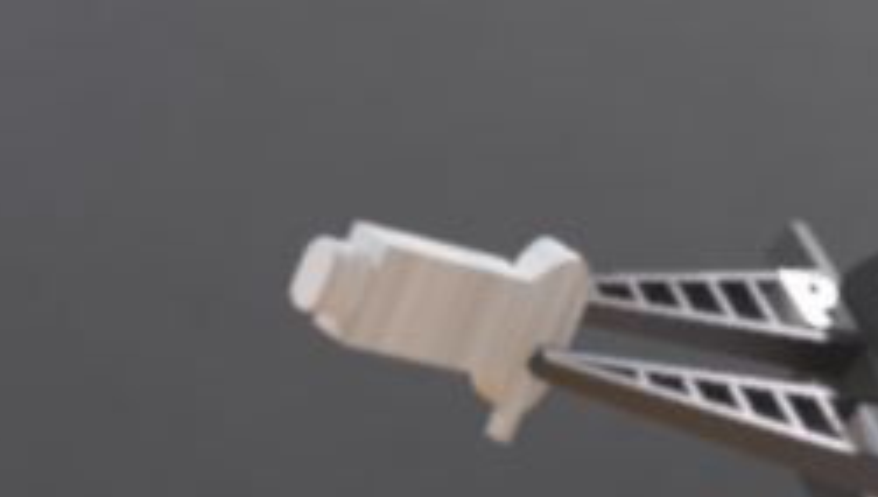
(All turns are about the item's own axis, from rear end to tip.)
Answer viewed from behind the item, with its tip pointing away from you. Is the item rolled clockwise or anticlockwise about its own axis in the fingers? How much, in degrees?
Clockwise, 22 degrees
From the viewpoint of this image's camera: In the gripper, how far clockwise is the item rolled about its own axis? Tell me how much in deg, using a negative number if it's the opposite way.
-22
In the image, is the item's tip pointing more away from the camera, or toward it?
Toward
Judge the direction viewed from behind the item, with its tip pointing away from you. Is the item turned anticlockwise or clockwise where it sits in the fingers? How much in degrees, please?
Clockwise, 22 degrees
